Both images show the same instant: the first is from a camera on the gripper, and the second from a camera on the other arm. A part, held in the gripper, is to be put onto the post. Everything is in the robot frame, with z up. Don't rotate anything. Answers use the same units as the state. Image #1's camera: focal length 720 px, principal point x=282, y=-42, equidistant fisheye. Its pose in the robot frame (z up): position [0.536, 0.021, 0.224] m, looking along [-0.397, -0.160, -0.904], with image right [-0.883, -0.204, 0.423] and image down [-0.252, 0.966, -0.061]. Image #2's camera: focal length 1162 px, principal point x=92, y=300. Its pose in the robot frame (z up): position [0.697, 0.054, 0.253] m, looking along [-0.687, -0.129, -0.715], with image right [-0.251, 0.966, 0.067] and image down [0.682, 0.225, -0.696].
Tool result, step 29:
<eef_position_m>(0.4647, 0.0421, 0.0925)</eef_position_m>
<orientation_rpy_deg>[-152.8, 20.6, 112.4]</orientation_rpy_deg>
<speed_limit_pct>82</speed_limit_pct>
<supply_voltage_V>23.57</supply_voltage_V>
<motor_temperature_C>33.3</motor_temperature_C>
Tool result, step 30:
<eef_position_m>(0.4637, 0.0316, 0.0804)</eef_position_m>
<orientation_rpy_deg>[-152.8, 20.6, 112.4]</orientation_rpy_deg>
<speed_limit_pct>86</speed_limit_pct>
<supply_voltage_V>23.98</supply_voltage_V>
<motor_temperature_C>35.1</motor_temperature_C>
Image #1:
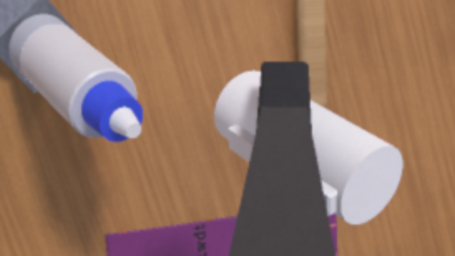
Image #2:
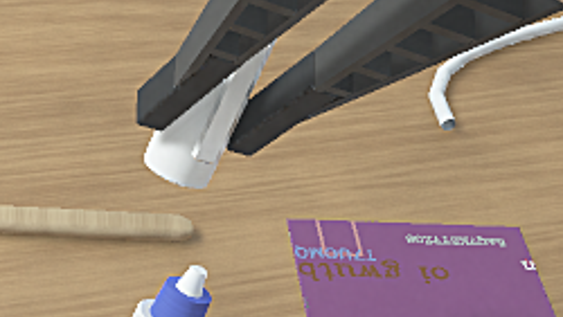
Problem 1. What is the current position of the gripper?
(0.4637, 0.0316, 0.0804)
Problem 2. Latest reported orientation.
[-152.8, 20.6, 112.4]
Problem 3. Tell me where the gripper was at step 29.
(0.4647, 0.0421, 0.0925)
